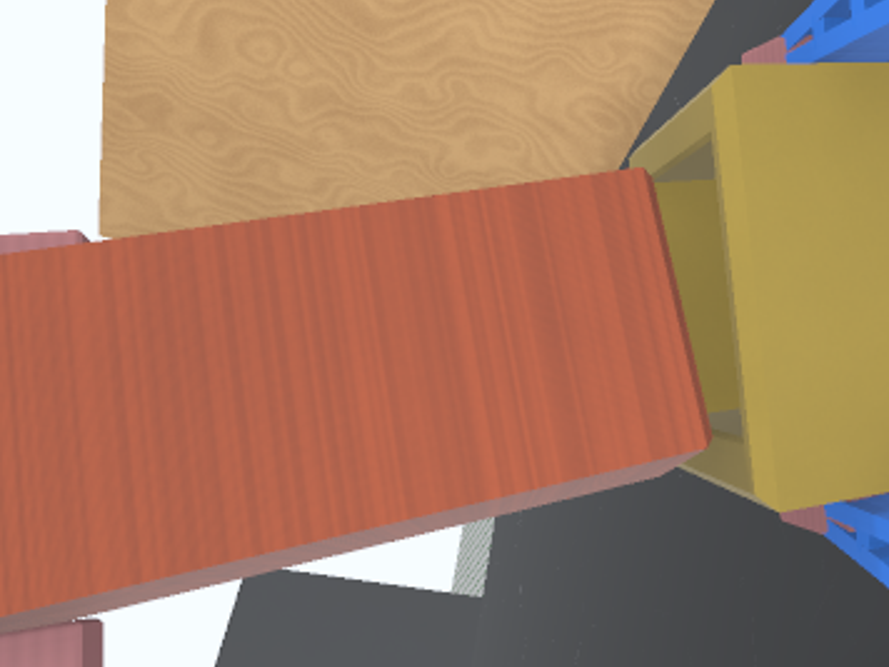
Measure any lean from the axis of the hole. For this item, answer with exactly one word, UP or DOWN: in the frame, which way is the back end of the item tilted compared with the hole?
DOWN
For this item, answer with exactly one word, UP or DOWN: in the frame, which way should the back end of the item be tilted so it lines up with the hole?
UP
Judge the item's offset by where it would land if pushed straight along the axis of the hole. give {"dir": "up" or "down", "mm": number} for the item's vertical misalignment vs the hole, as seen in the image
{"dir": "down", "mm": 5}
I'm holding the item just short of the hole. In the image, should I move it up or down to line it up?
up
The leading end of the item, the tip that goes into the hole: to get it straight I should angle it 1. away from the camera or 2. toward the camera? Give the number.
1
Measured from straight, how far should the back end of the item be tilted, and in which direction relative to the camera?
2°, toward the camera
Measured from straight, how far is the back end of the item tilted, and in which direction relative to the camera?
2°, away from the camera
